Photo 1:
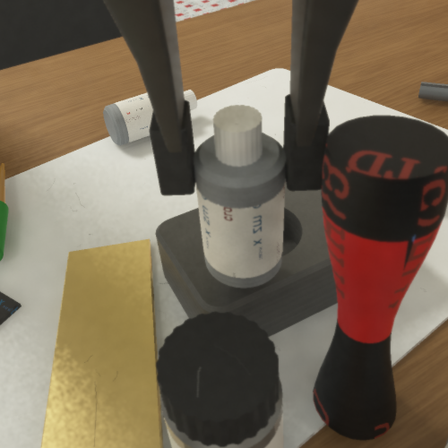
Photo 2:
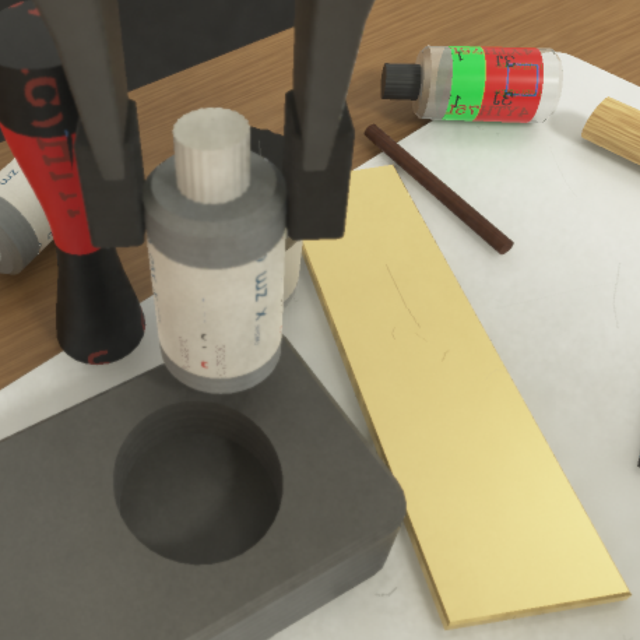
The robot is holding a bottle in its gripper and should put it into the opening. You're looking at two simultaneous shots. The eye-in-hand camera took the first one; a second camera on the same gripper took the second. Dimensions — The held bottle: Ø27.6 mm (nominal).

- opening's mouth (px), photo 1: [257, 229]
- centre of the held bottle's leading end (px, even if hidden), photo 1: [243, 259]
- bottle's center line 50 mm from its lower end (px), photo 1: [238, 151]
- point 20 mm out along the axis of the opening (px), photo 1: [255, 191]
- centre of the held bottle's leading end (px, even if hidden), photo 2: [220, 349]
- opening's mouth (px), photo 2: [197, 476]
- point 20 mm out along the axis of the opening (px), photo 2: [194, 431]
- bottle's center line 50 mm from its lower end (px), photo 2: [213, 179]
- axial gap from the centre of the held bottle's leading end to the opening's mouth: 9 mm
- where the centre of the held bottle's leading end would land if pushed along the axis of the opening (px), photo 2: [220, 371]
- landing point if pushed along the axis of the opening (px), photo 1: [244, 277]
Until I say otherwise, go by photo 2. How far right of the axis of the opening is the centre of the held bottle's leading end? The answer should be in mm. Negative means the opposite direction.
6
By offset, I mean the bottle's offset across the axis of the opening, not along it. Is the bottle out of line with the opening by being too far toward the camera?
No
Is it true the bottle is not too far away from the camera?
No
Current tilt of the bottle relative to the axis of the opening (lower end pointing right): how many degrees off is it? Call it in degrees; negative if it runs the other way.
1
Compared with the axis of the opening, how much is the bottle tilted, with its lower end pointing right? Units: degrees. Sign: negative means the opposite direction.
1
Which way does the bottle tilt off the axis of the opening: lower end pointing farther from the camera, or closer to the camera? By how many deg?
closer, 6°
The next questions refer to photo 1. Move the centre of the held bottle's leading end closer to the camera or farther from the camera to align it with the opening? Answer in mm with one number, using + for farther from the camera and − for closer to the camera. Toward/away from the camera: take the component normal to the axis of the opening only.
26
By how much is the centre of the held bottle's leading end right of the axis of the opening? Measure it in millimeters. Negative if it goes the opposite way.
-6
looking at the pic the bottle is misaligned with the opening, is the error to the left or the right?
to the left
